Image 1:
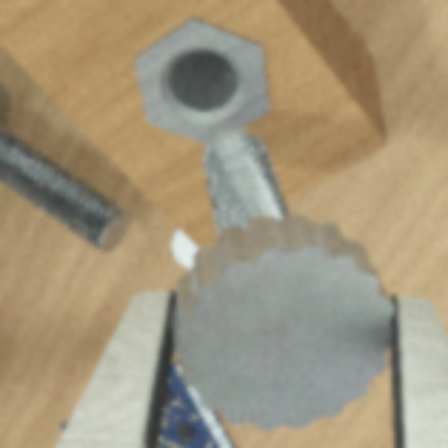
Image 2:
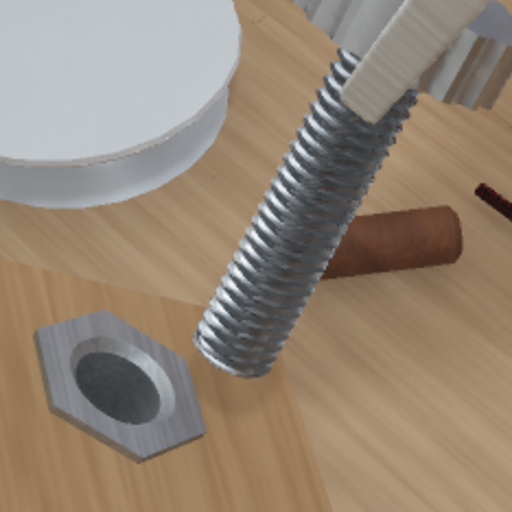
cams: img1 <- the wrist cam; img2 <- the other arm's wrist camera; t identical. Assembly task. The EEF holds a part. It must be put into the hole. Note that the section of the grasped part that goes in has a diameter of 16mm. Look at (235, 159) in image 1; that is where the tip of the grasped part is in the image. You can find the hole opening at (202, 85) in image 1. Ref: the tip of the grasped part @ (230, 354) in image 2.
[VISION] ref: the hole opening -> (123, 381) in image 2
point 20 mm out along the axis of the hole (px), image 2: (175, 310)
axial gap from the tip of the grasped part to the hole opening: 13.0 mm
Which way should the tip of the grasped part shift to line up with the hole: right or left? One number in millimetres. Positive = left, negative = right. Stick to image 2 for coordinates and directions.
12.6
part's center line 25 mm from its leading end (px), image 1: (248, 207)
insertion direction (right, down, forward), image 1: [-0.04, -0.64, 0.77]
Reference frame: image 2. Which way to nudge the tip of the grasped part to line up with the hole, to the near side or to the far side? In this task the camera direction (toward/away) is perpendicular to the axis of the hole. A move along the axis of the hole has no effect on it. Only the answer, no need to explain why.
near side
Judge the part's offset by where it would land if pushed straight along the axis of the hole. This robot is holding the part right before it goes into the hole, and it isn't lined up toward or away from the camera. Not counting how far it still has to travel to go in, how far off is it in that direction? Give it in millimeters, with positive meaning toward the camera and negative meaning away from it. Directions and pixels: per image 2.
-8.8 mm
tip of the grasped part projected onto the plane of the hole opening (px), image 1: (238, 130)
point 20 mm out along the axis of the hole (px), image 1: (195, 128)
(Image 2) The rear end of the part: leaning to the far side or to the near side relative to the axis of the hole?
far side
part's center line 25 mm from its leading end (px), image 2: (289, 243)
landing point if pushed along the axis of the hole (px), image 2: (196, 398)
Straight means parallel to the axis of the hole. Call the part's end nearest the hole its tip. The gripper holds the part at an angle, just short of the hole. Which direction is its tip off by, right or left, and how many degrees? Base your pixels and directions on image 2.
Right, 8 degrees
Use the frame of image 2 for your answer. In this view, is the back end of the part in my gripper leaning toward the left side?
Yes
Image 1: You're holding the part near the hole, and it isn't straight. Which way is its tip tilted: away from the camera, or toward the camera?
away
